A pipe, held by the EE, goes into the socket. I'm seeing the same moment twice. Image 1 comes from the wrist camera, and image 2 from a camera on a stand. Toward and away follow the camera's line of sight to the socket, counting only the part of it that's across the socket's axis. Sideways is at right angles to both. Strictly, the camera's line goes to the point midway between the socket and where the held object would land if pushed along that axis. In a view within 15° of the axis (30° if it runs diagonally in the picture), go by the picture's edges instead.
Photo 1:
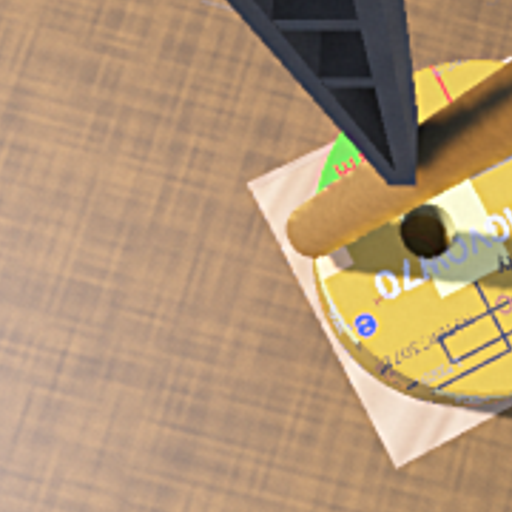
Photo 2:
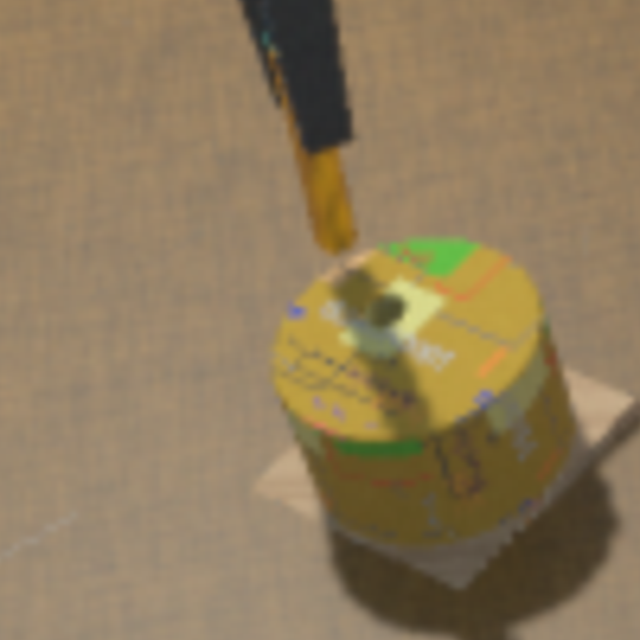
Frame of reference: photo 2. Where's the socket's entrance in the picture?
[384, 310]
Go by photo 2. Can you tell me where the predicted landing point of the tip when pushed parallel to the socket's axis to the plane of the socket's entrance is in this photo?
[344, 259]
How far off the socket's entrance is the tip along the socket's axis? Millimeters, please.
6.0 mm
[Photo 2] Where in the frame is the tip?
[336, 236]
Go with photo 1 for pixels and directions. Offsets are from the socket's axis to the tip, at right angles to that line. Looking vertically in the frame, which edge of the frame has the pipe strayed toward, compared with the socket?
The bottom edge
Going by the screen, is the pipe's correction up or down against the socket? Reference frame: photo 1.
The correction is up on the screen.
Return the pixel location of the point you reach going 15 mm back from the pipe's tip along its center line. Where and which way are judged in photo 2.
[326, 194]
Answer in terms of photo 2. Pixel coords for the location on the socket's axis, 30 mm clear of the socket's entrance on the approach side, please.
[341, 189]
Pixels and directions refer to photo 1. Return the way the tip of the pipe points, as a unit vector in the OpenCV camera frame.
[-0.42, 0.17, 0.89]
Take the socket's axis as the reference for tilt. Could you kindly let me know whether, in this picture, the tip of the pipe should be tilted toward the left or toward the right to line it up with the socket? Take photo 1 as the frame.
The tip should be tilted toward the right.
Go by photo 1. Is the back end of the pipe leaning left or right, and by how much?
Right, 17.2°
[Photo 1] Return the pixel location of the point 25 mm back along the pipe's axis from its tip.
[383, 188]
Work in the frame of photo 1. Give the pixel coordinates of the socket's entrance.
[428, 230]
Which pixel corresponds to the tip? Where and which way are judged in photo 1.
[313, 230]
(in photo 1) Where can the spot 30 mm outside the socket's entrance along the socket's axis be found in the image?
[453, 180]
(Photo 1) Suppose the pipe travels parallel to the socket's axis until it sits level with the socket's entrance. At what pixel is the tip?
[313, 238]
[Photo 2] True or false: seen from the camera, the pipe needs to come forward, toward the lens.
True
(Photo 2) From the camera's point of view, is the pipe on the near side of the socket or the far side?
The far side.
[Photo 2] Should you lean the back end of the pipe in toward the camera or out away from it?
away
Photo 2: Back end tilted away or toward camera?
toward
